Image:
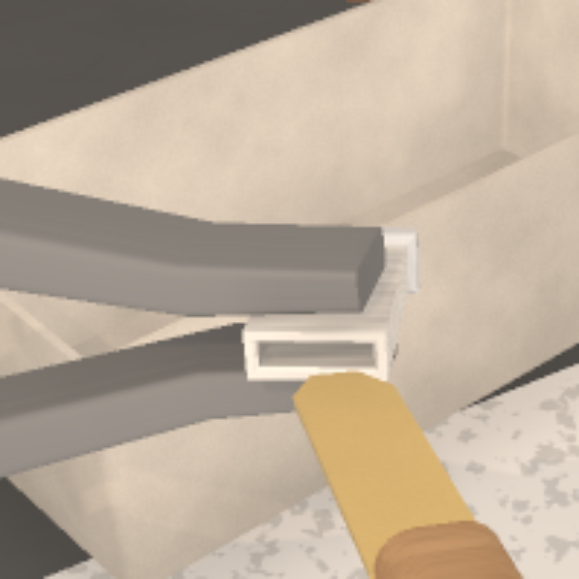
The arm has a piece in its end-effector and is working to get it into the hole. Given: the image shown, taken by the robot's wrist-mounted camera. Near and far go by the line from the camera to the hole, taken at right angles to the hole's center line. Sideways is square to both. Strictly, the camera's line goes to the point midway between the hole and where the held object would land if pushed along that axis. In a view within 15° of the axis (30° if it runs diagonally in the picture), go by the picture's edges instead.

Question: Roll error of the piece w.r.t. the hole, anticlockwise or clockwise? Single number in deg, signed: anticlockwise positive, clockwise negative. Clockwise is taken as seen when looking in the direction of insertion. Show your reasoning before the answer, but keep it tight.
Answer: Across its tip, its midline runs from (310,377) to (356,372)
Matched to the hole, that would run from (310,377) to (356,372)
So it's rolled about 0°
Answer: 0
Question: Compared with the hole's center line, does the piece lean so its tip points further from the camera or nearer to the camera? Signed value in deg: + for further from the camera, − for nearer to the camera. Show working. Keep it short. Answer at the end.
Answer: Tip at (333,375)
50 mm back along its center line: (411,524)
If it were straight, that would be at (281,545)
The difference has a component of 49.0 px nearer to the camera
At about 7.09 px/mm, that's 49.0 / 7.09 = 6.9 mm
Its rear end leans asin(6.9 / 50) = 8° that way, so its tip points further from the camera
Answer: +8
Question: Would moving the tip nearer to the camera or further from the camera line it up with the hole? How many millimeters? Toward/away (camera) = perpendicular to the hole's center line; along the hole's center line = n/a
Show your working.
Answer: Tip at (333,375), hole at (315,356)
Gap along the axis ≈ 1.2 mm
Pushed straight in, it lands at (334,371)
Its miss has a component of 8.0 px further from the camera
Scale that way ≈ 6.1 px/mm
Offset = 8.0 / 6.1 = 1.3 mm
Answer: 1.3 mm nearer
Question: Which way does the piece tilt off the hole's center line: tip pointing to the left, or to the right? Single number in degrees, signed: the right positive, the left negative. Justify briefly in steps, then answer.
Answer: Tip at (333,375)
50 mm back along its center line: (411,524)
If it were straight, that would be at (281,545)
The difference has a component of 116.3 px to the right
At about 8.31 px/mm, that's 116.3 / 8.31 = 14.0 mm
Its rear end leans asin(14.0 / 50) = 16° that way, so its tip points to the left
Answer: -16
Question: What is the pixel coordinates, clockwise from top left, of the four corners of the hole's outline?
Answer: (256,343), (373,344), (374,369), (258,368)
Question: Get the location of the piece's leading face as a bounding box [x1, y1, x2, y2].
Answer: [310, 370, 357, 379]
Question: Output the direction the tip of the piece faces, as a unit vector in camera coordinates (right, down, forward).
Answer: [-0.28, -0.50, 0.82]
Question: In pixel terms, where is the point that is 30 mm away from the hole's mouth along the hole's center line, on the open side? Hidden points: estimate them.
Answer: (284,447)
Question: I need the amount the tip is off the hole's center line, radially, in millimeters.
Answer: 3.6
